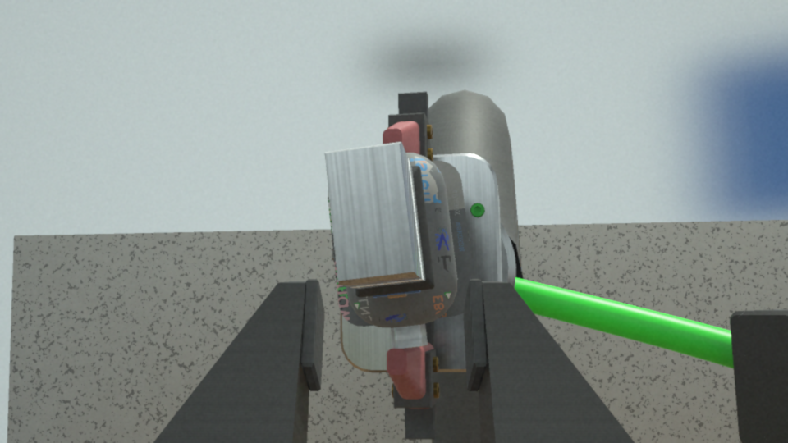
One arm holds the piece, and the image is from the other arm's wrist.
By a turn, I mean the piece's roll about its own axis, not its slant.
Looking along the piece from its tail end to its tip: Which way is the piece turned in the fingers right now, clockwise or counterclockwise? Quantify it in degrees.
Clockwise, 5°
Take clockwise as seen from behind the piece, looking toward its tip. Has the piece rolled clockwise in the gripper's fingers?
Yes
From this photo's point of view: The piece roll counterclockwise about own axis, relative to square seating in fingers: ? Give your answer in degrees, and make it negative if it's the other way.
5
